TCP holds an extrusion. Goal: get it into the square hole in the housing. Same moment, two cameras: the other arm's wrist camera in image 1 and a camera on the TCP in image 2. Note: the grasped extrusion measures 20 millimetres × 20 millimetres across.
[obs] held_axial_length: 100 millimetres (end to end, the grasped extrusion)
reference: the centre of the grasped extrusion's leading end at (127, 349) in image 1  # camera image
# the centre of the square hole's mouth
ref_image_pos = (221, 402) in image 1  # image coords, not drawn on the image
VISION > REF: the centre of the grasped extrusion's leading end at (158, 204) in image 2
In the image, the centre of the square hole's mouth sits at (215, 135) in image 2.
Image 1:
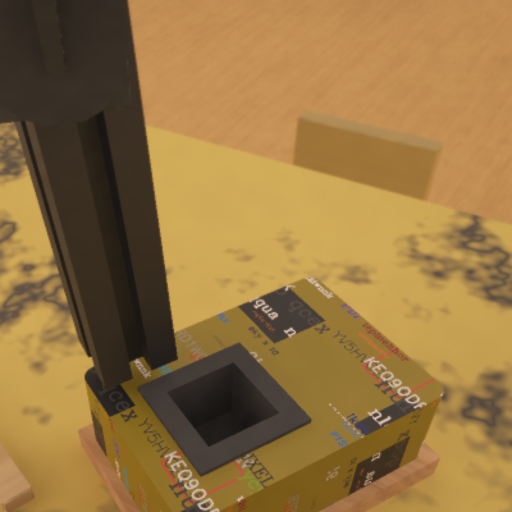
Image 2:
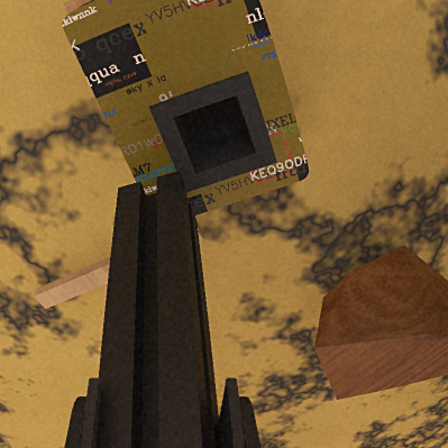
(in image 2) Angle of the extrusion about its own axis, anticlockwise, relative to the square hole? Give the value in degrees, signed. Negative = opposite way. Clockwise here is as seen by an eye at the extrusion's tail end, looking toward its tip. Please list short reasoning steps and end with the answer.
Across its tip, its midline runs from (129, 212) to (188, 196)
Matched to the square hole, that would run from (129, 213) to (187, 194)
So it's rolled about 4° clockwise
So: -4

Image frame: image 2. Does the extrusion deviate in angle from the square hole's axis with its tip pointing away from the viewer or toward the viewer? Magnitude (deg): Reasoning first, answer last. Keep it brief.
Tip at (158, 204)
50 mm back along its center line: (160, 326)
If it were straight, that would be at (155, 316)
The difference has a component of 11.2 px away from the viewer
At about 2.99 px/mm, that's 11.2 / 2.99 = 3.7 mm
Its tail end leans asin(3.7 / 50) = 4° that way, so its tip points toward the viewer
So: 4° toward

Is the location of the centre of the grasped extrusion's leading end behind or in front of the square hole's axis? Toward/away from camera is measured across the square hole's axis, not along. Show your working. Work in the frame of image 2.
Image 2: tip at (158, 204), square hole at (215, 135)
Image 1: tip at (127, 349), square hole at (221, 402)
Let g be the gap along the axis, d the offset away from image 2's camera, and s the offset to the right in image 2
s ≈ -19.7 mm
In image 2 it looks 16.8 mm out along the axis: 0.39 g + 0.9 d + 0.16 s = 16.8
In image 1 it looks 12.8 mm out along the axis: 0.65 g - 0.24 d - 0.72 s = 12.8
Solving: g = 5.2 mm, d = 19.9 mm
So: Behind

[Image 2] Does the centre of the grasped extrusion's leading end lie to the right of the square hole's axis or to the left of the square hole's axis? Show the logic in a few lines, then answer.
Tip at (158, 204), square hole at (215, 135)
Gap along the axis ≈ 5.1 mm
Pushed straight in, it lands at (158, 196)
Its miss has a component of 62.2 px to the left
Scale that way ≈ 3.15 px/mm
Offset = 62.2 / 3.15 = 19.7 mm
So: Left

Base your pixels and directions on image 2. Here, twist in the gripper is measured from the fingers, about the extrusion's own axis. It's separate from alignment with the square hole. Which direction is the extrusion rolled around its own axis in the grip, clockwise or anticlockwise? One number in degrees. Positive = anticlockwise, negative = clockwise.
17

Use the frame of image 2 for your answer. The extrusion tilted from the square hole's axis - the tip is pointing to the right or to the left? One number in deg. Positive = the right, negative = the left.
-1

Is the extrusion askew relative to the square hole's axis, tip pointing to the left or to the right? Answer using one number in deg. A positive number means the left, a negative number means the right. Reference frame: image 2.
1
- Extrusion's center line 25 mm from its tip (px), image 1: (110, 276)
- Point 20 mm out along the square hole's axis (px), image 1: (223, 345)
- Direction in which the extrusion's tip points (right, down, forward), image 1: [0.13, 0.64, 0.75]
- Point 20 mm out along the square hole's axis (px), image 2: (222, 163)
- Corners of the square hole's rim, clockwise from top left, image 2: (173, 117), (236, 95), (256, 153), (195, 173)
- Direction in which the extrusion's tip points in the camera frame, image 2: [-0.02, -0.59, 0.81]
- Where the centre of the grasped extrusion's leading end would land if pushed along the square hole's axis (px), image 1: (128, 363)
